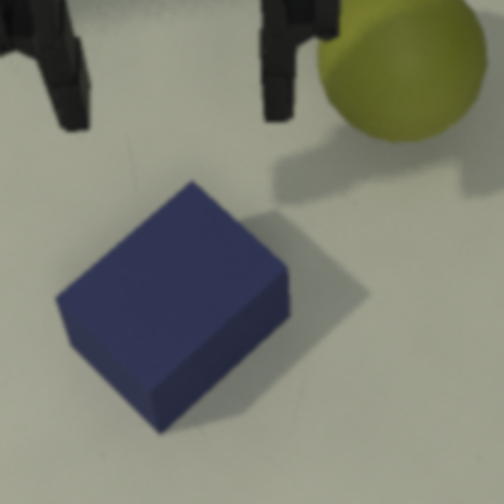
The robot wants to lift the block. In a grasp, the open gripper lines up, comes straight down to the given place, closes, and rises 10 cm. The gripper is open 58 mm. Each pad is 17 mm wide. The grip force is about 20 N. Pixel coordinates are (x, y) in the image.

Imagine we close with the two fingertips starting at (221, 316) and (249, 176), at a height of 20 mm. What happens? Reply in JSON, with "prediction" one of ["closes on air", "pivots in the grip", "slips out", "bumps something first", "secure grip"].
{"prediction": "bumps something first"}
